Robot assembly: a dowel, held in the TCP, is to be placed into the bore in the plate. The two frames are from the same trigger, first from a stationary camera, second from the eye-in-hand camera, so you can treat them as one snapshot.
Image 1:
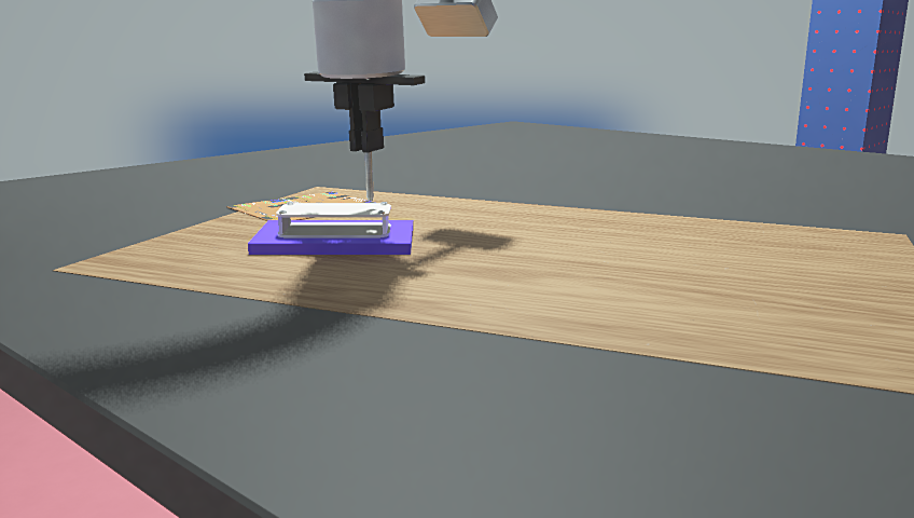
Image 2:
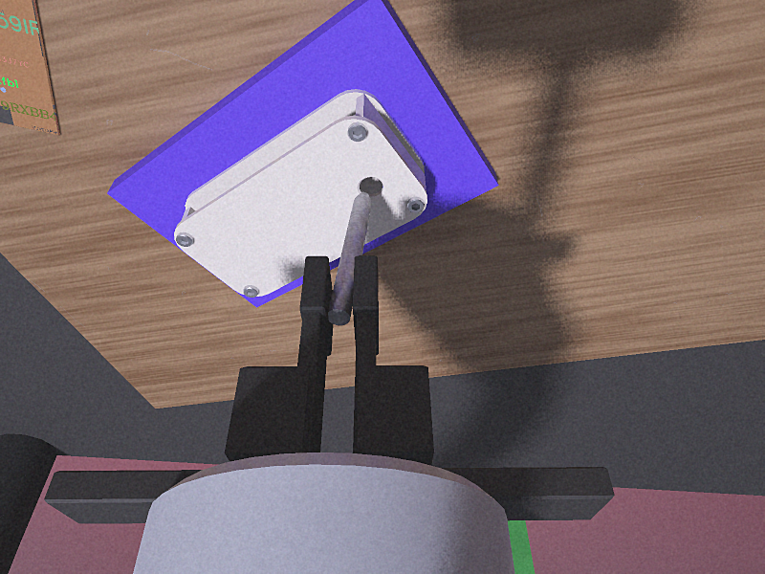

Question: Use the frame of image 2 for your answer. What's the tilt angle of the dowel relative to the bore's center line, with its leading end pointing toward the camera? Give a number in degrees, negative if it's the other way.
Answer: -4.4
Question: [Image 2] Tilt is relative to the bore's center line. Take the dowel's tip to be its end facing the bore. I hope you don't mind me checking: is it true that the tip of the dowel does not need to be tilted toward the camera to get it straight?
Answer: No
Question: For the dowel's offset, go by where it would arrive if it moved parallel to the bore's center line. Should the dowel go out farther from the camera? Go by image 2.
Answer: Yes
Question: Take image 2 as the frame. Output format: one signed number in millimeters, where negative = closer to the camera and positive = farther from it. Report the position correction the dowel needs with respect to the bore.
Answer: 1
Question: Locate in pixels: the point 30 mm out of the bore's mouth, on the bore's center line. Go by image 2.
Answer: (370, 251)
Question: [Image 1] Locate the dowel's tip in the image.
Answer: (370, 201)
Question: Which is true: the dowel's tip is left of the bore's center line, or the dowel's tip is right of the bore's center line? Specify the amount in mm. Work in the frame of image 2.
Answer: left, 2 mm
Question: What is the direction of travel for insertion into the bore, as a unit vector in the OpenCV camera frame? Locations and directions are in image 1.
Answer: [-0.01, 0.97, 0.26]
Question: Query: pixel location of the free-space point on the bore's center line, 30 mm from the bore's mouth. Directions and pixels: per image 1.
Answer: (370, 171)
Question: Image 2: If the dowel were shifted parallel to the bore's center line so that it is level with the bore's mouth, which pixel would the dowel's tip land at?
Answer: (364, 184)
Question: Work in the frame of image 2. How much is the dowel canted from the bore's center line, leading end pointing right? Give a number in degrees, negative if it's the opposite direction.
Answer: 5.7
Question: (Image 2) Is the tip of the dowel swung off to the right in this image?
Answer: Yes.
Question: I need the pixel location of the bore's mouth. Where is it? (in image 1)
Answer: (371, 209)
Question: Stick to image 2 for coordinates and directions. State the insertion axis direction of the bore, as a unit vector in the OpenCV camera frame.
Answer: [-0.01, -0.73, 0.68]
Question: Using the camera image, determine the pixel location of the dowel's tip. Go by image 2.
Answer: (363, 196)
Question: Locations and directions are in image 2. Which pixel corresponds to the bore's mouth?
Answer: (371, 188)
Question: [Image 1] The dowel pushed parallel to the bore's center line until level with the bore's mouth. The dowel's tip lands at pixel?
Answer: (370, 209)
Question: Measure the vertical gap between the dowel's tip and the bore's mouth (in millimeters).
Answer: 6 mm
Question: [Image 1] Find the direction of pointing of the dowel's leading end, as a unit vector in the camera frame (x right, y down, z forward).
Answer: [0.03, 0.99, 0.14]
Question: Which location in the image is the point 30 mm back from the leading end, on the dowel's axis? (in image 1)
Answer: (368, 162)
